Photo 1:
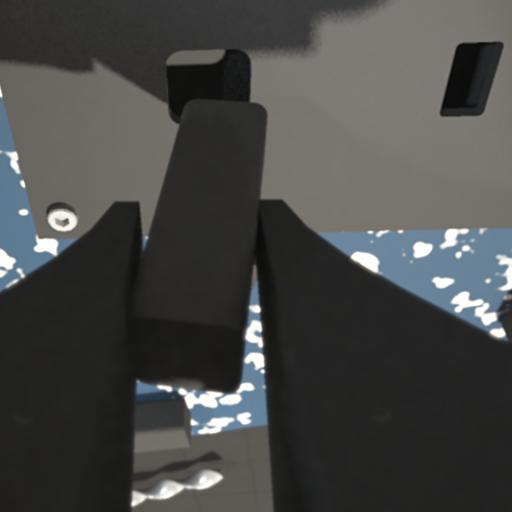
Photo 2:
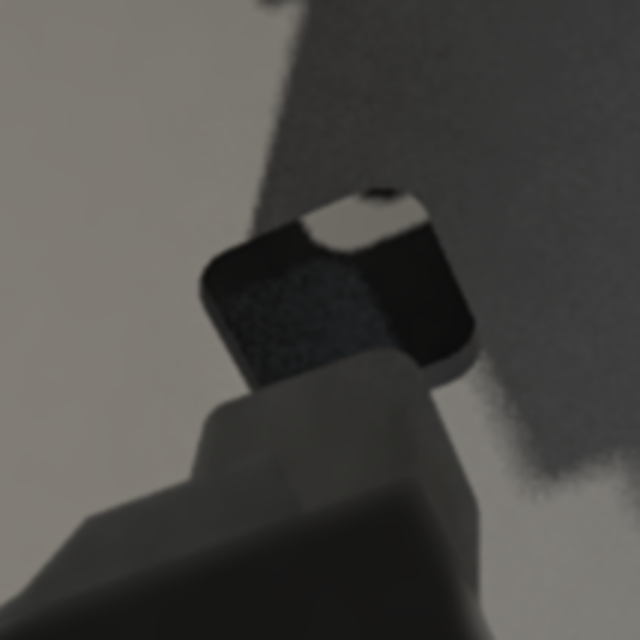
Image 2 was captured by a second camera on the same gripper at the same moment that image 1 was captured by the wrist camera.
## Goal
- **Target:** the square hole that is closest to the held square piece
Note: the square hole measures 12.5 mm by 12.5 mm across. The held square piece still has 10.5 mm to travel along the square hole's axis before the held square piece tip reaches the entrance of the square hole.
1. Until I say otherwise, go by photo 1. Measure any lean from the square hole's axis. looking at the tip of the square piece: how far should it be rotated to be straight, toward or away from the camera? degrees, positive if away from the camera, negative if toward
+3°
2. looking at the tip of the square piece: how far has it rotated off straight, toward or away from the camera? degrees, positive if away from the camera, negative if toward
-3°
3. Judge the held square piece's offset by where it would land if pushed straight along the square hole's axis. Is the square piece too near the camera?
No
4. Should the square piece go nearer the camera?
Yes
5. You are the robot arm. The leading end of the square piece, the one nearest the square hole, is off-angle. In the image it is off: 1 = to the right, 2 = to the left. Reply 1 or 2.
1
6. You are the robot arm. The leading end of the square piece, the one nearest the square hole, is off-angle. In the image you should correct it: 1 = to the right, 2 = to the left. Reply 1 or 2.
2
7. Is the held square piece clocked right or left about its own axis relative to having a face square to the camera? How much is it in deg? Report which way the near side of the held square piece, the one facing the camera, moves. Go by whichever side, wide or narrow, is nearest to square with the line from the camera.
left, 8°
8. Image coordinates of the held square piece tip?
(224, 135)
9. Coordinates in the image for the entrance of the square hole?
(208, 89)
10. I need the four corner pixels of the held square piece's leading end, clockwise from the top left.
(183, 98), (268, 103), (263, 170), (185, 164)
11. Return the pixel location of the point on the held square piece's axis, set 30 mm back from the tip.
(193, 307)
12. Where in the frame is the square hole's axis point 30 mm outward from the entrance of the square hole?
(214, 219)
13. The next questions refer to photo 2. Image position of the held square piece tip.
(341, 473)
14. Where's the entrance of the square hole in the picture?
(341, 318)
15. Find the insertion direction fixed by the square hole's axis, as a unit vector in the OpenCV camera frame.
[-0.01, -0.64, 0.77]
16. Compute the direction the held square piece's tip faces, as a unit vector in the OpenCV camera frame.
[0.10, -0.55, 0.83]
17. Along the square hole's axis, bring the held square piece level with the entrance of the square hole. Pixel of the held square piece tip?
(331, 357)
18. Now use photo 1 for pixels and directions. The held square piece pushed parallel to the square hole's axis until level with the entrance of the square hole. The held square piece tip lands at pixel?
(222, 97)
